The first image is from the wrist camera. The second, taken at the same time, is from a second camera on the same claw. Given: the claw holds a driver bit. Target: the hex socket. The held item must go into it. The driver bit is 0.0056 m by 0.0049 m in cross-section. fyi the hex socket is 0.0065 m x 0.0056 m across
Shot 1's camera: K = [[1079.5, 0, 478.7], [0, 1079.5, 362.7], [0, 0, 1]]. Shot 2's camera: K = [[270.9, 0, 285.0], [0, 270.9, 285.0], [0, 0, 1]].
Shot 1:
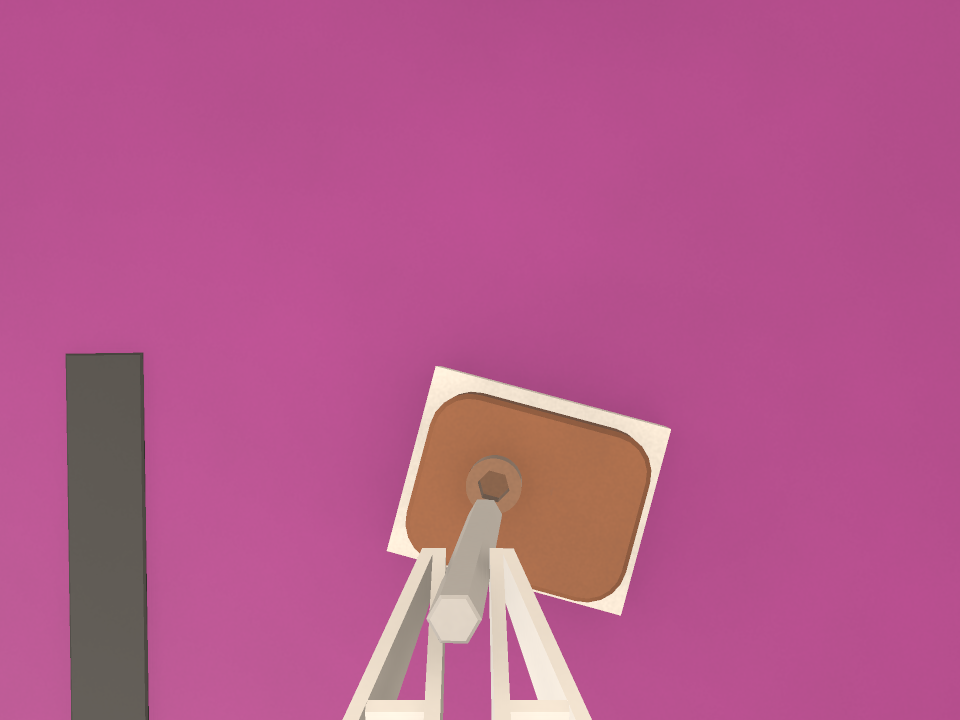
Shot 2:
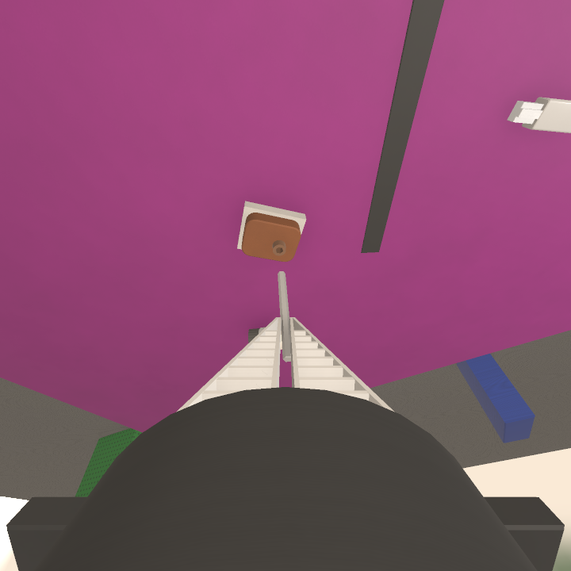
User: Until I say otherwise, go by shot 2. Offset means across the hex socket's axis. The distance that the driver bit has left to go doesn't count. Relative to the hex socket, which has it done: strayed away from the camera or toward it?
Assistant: toward

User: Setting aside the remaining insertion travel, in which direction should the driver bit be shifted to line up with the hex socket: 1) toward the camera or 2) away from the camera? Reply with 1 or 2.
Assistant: 2

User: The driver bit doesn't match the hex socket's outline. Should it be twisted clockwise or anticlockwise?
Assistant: clockwise

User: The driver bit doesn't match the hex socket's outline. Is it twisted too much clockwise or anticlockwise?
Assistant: anticlockwise
